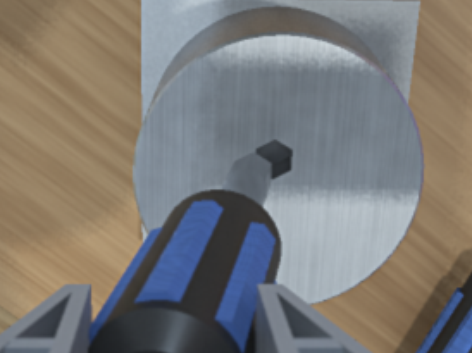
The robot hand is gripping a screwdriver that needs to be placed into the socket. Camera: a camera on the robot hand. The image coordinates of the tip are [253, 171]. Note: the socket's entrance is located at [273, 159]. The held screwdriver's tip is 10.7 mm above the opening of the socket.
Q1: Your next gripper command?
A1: Tilt the screwdriver's rear end 7.9° to the right, pivoting on its tip. Move the screwdriver 4 mm to the right and 1 mm away from the viewer. Then slide it straight in.
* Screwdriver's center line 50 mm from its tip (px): [199, 298]
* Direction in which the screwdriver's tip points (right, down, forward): [0.21, -0.41, 0.89]
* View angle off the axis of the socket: 16.8°
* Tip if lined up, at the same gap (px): [275, 177]
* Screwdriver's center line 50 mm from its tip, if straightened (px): [256, 299]
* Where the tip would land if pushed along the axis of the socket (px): [252, 153]
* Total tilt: 7.9°
